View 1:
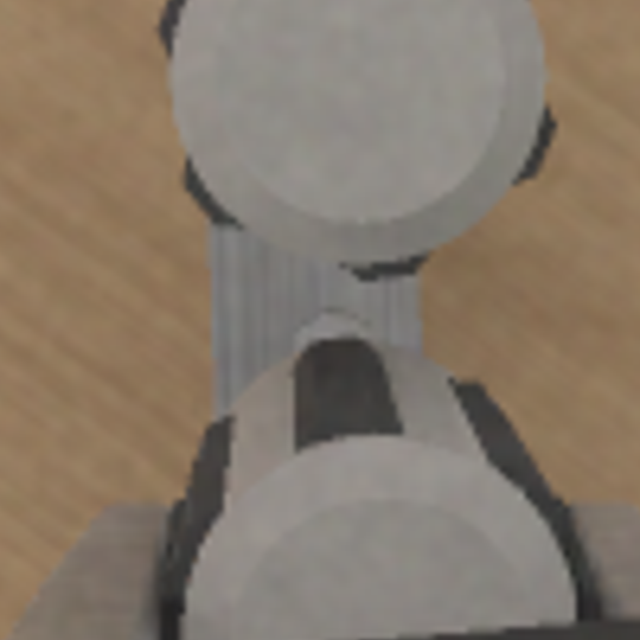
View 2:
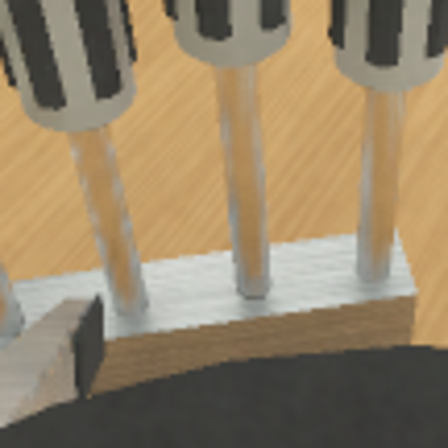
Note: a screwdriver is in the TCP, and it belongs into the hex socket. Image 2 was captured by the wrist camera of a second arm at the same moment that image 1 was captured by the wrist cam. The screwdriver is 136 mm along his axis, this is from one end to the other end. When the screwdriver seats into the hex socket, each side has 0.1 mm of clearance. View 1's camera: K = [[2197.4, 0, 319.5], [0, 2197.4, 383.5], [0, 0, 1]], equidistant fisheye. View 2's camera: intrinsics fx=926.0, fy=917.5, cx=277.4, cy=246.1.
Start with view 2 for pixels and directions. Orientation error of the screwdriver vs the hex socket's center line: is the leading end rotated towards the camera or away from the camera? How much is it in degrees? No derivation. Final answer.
0°
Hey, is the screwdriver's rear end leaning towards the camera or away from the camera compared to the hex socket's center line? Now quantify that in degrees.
0°
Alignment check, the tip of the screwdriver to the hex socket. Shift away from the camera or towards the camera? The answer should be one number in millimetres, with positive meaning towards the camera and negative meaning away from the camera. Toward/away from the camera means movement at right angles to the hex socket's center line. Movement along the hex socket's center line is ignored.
0
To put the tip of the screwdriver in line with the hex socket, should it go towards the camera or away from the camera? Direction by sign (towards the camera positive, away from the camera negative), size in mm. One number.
0
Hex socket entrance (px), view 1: [333, 347]
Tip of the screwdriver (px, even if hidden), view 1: [333, 347]
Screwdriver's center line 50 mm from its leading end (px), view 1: [344, 415]
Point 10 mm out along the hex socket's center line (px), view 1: [335, 359]
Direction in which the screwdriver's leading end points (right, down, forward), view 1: [-0.02, -0.15, 0.99]
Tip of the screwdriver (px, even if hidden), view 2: [253, 286]
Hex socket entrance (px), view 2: [253, 287]
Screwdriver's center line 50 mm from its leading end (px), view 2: [243, 156]
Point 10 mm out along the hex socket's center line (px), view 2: [251, 264]
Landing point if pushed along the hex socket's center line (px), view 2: [253, 287]
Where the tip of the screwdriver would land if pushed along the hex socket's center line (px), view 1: [333, 347]
